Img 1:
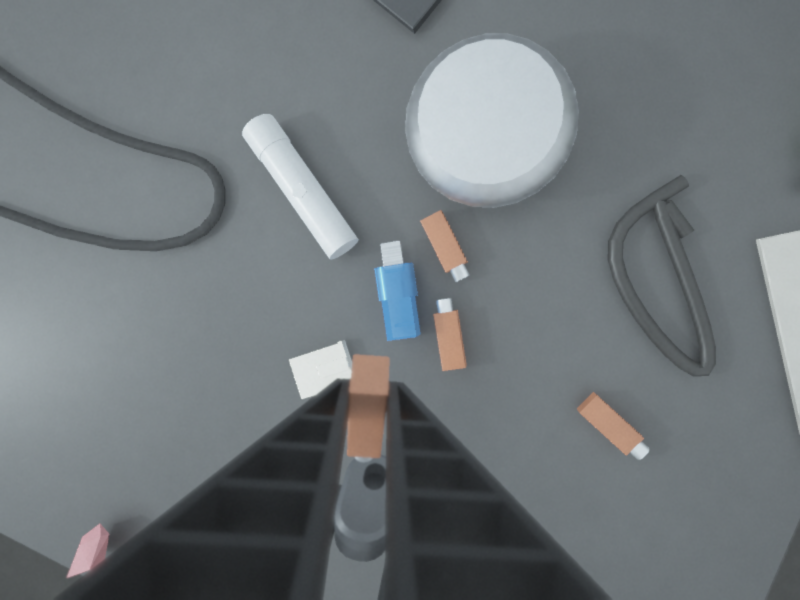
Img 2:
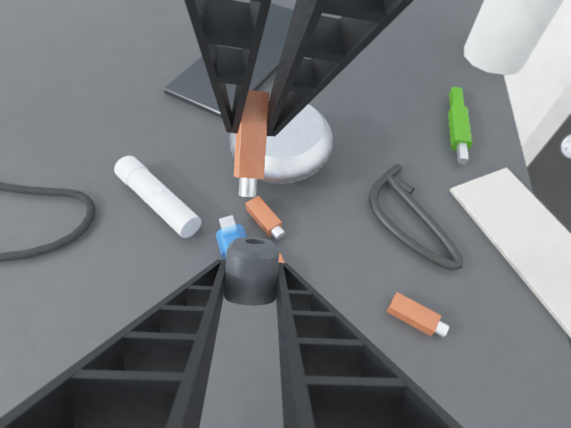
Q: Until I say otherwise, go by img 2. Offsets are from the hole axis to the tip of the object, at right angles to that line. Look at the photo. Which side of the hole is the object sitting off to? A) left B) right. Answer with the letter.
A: A
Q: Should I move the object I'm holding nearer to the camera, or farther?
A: I should move it farther.
